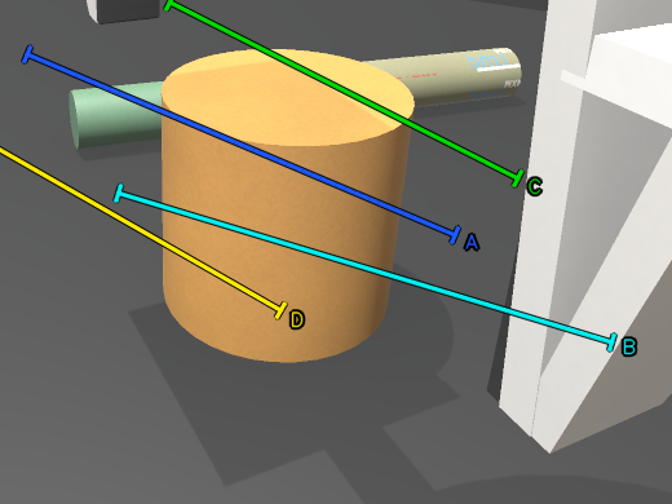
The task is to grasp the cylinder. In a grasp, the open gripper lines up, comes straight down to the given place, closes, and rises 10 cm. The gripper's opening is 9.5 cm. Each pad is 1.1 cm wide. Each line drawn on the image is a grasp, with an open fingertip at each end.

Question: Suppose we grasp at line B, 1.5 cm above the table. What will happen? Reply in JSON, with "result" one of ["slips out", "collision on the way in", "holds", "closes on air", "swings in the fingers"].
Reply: {"result": "holds"}
